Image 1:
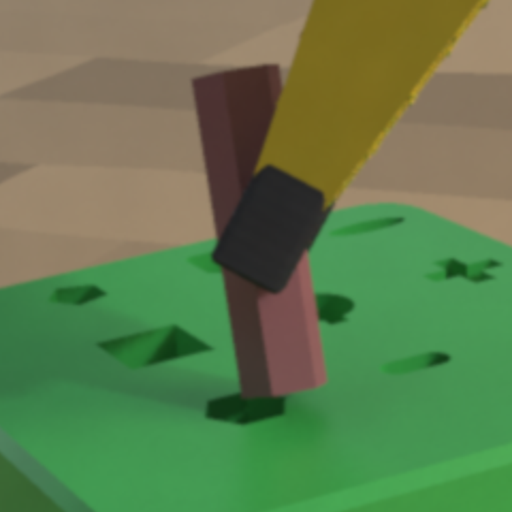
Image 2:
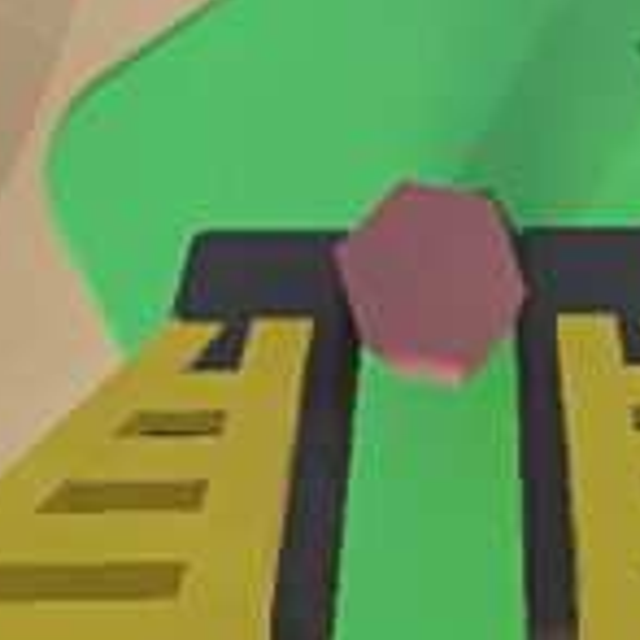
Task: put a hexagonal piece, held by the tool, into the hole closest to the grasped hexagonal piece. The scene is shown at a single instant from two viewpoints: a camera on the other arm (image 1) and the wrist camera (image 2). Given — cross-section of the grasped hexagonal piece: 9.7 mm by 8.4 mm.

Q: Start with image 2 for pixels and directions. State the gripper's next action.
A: Swing the hexagonal piece's back end 5° down in the image and 16° away from the camera, pivoting on its leading end. Roll it 12° counterclockwise, as seen from its back end. Move the hexagonal piece 0.43 cm up in the image and 0.10 cm towards the camera. Then guide it straight in.
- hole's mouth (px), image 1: (245, 407)
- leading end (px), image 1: (284, 390)
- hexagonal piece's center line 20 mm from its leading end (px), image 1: (256, 206)
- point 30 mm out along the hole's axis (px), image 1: (227, 139)
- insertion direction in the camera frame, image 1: [0.11, 0.90, 0.42]
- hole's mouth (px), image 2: (458, 252)
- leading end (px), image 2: (442, 318)
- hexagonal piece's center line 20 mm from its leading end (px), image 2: (436, 294)
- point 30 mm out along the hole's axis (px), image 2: (299, 260)
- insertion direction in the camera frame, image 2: [0.23, 0.13, 0.96]
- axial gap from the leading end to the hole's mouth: 0.21 cm
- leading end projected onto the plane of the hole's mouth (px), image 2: (451, 317)
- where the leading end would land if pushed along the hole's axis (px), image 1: (285, 407)
